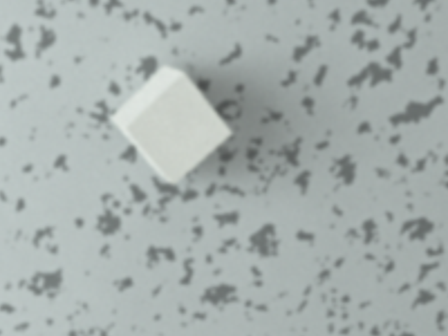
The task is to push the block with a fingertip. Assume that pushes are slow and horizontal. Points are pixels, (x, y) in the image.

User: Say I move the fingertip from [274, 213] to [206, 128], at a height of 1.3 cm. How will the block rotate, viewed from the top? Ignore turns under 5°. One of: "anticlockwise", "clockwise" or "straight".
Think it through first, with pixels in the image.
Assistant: In the image, it goes mostly up.
The center of mass is at [169, 125].
The push's line passes right of the center of mass.
Pushing up, right of the center of mass, turns it counterclockwise.
Answer: anticlockwise
